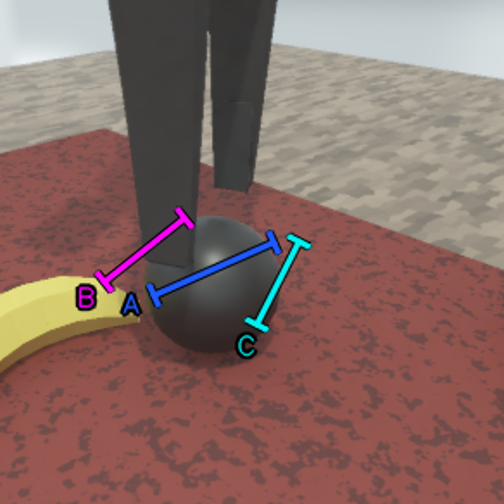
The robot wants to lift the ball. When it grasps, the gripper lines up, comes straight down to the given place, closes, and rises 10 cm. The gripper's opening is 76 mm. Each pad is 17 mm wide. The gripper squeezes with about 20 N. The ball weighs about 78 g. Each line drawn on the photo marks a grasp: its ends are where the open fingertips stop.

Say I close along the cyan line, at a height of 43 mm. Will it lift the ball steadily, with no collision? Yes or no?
No
